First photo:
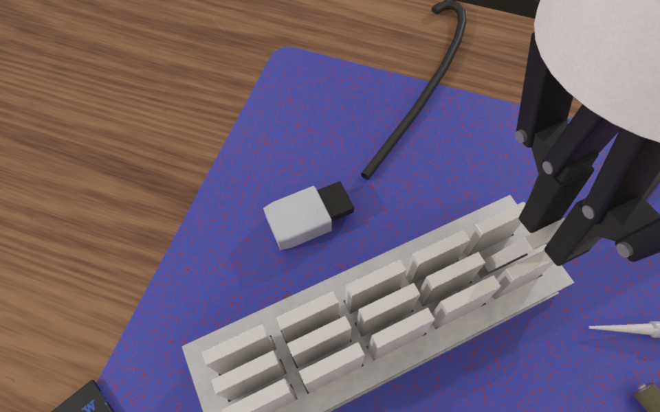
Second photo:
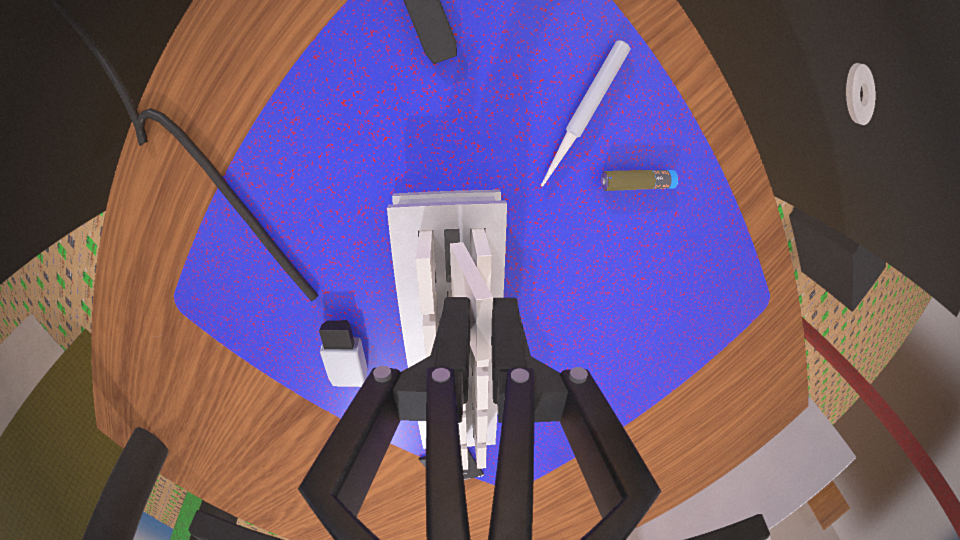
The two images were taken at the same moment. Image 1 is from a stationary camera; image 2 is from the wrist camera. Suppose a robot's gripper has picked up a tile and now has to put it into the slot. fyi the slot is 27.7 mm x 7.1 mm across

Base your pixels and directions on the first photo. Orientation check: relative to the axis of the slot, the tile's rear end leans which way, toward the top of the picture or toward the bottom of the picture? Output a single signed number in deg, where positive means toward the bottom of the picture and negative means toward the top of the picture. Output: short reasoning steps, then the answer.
Tip at [508, 255]
30 mm back along its center line: [538, 239]
If it were straight, that would be at [531, 229]
The difference has a component of 9.7 px toward the bottom of the picture
At about 2.29 px/mm, that's 9.7 / 2.29 = 4.2 mm
Its rear end leans asin(4.2 / 30) = 8° that way, so its tip points toward the top of the picture
=> 8

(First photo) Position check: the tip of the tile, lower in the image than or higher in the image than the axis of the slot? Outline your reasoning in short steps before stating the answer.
Tip at [508, 255], slot at [500, 260]
Gap along the axis ≈ 11.8 mm
Pushed straight in, it lands at [501, 263]
Its miss has a component of 3.5 px toward the bottom of the picture
Scale that way ≈ 1.95 px/mm
Offset = 3.5 / 1.95 = 1.8 mm
=> lower

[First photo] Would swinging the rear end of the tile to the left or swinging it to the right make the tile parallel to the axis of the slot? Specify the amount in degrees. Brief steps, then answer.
Tip at [508, 255]
30 mm back along its center line: [538, 239]
If it were straight, that would be at [531, 229]
The difference has a component of 5.5 px to the right
At about 2.45 px/mm, that's 5.5 / 2.45 = 2.2 mm
Its rear end leans asin(2.2 / 30) = 4° that way, so its tip points to the left
=> 4° left

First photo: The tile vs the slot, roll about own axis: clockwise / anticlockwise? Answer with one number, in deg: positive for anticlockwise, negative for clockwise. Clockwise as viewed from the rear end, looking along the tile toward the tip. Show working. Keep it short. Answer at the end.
Across its tip, its midline runs from [505, 249] to [511, 260]
Matched to the slot, that would run from [505, 249] to [511, 260]
So it's rolled about 0°
=> 0
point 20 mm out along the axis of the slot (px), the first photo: [513, 245]
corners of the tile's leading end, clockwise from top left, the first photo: [481, 261], [528, 238], [534, 249], [488, 272]
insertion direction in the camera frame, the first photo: [0.01, 0.45, 0.89]
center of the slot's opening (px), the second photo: [452, 256]
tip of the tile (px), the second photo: [457, 270]
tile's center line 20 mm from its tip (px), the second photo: [467, 293]
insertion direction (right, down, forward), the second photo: [-0.10, -0.48, 0.87]
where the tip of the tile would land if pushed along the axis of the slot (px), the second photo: [456, 258]
